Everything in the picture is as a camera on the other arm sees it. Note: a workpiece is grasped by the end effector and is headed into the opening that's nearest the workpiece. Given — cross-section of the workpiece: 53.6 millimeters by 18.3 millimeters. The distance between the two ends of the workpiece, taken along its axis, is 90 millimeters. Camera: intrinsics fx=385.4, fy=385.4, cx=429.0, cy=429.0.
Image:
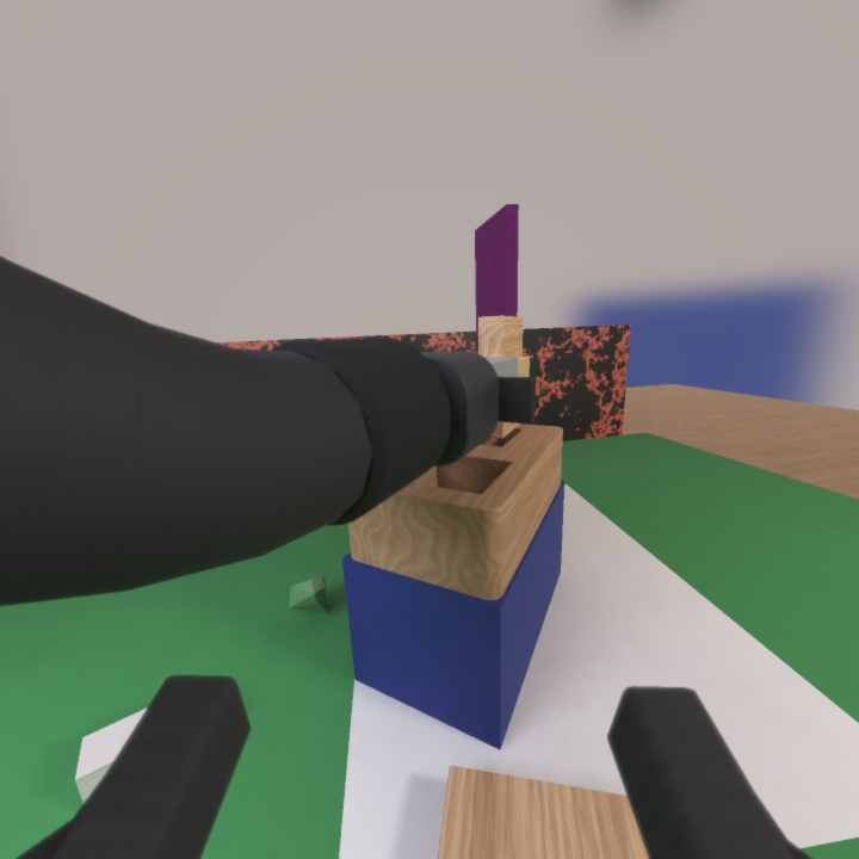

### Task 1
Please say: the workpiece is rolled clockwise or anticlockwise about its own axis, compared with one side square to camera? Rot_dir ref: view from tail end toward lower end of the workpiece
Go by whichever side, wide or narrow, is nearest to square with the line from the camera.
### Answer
clockwise
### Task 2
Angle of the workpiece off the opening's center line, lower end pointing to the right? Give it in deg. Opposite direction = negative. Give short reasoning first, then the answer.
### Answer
Lower end at [502, 429]
50 mm back along its center line: [502, 369]
If it were straight, that would be at [502, 369]
The difference has a component of 0.2 px to the left
At about 1.28 px/mm, that's 0.2 / 1.28 = 0.2 mm
Its tail end leans asin(0.2 / 50) = 0° that way
Answer: 0
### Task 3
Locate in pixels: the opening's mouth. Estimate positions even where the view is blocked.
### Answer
[499, 435]
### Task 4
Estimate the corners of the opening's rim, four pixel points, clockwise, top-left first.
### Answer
[473, 443], [497, 426], [523, 428], [502, 446]
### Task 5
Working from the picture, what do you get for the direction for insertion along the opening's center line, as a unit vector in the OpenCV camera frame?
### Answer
[0.04, 0.97, 0.24]
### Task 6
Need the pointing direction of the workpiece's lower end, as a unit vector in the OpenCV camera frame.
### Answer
[0.05, 0.97, 0.24]
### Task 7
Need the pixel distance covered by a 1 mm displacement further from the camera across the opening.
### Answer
0.3
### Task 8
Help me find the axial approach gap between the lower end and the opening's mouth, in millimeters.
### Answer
5.1 mm
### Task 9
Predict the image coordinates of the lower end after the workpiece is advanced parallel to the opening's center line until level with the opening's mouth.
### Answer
[502, 435]
